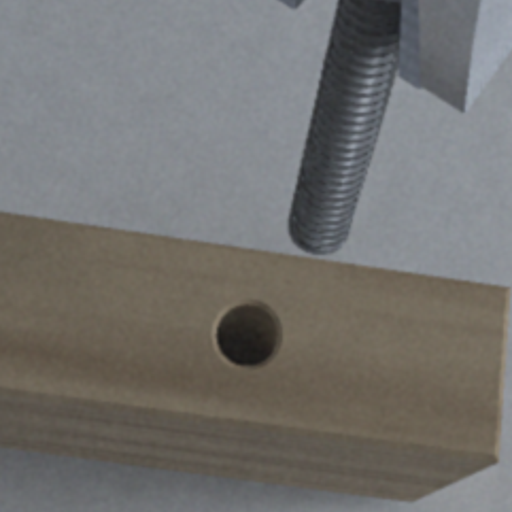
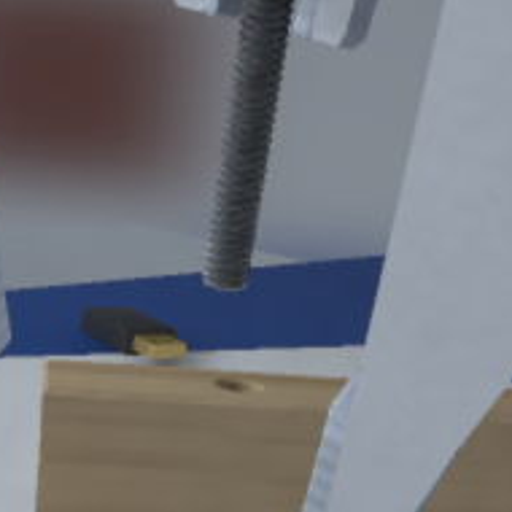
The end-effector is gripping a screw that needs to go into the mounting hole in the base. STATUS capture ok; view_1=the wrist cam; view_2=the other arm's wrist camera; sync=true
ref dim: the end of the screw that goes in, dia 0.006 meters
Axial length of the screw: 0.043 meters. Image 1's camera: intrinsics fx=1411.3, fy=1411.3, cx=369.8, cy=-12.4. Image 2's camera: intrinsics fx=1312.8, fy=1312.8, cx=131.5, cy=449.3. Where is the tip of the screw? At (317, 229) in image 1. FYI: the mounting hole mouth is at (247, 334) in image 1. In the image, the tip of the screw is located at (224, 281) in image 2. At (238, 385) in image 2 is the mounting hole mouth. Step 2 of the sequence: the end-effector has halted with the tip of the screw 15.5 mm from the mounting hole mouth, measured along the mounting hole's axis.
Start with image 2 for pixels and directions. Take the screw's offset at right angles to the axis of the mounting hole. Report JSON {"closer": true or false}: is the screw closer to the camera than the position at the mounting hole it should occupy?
{"closer": true}
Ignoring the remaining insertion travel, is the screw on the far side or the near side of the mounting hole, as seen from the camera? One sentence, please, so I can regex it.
It is on the near side.
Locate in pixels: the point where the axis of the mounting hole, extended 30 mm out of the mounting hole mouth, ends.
(262, 163)
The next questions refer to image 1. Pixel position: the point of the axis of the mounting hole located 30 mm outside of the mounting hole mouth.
(273, 265)
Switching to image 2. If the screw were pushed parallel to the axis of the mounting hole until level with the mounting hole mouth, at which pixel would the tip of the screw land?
(213, 397)
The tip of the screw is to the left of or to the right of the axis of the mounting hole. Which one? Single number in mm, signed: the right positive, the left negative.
-3
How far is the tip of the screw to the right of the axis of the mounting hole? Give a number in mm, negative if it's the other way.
-3
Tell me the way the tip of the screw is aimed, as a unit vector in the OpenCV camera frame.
[-0.10, 0.82, 0.56]
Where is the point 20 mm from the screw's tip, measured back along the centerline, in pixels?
(248, 131)
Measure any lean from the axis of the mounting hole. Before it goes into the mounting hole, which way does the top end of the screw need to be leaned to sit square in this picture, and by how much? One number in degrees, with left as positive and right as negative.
3°
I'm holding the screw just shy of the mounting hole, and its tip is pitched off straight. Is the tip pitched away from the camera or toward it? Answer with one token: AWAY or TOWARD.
AWAY
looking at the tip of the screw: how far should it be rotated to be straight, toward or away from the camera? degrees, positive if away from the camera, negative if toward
-16°
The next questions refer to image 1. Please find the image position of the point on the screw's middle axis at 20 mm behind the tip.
(350, 102)
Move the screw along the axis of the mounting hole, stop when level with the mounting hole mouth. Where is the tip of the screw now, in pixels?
(300, 267)
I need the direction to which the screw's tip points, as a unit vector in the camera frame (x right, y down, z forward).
[-0.16, 0.65, 0.74]
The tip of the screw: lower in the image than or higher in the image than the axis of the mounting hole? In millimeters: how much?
7 mm higher
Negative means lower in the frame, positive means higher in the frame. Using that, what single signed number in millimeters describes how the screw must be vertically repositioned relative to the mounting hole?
-7 mm
